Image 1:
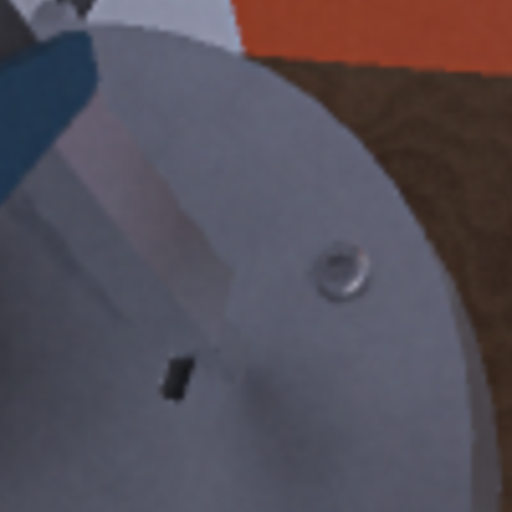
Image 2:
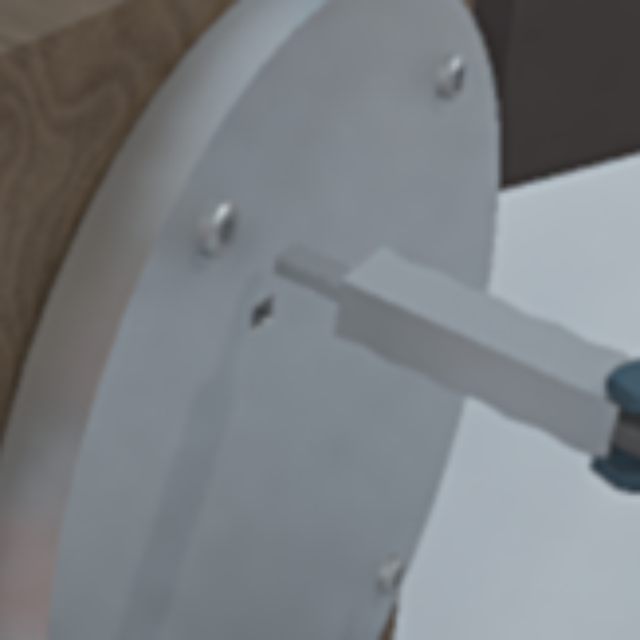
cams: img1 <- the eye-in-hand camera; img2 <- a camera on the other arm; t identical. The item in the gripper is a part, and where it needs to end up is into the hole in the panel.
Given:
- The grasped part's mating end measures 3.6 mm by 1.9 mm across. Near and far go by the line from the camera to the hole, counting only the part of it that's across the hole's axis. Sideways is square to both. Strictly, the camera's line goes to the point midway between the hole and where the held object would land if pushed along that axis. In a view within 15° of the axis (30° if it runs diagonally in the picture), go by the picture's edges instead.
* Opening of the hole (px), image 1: [176, 377]
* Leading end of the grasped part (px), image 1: [238, 364]
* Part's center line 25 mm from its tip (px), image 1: [87, 175]
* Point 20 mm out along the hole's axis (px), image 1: [68, 253]
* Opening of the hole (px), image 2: [262, 313]
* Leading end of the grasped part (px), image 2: [284, 257]
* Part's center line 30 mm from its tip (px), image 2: [584, 394]
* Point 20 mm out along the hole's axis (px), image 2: [461, 377]
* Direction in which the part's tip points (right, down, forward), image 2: [-0.80, -0.35, 0.50]
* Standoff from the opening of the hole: 2.2 mm
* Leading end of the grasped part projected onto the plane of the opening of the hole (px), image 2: [263, 250]
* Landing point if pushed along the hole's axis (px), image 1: [249, 377]

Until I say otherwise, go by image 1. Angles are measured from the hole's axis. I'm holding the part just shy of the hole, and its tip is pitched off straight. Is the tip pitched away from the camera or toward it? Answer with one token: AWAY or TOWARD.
TOWARD

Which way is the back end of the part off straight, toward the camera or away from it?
Away from the camera, by 7°.

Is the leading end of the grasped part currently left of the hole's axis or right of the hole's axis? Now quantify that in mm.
Right, 4.6 mm

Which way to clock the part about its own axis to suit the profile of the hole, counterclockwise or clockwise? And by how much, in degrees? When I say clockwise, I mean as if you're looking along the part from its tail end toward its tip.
Can't tell exactly from this view: probably between 10 degrees clockwise and 19 degrees counterclockwise. I'd look again from closer, or from another side.

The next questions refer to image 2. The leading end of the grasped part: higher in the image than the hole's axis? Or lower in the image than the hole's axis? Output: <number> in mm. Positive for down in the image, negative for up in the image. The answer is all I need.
-5.5
